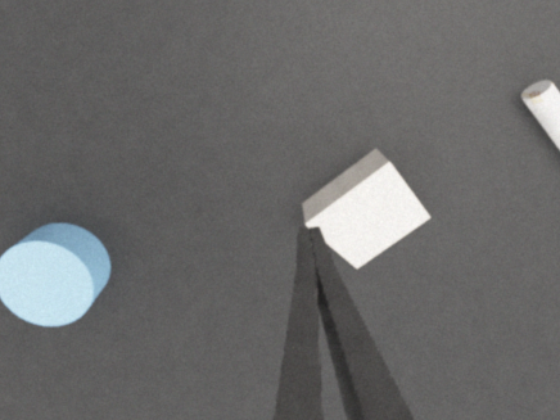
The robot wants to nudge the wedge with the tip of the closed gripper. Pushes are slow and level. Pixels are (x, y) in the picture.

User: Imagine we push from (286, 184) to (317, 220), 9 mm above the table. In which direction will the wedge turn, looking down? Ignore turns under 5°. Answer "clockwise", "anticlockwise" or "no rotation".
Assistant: anticlockwise
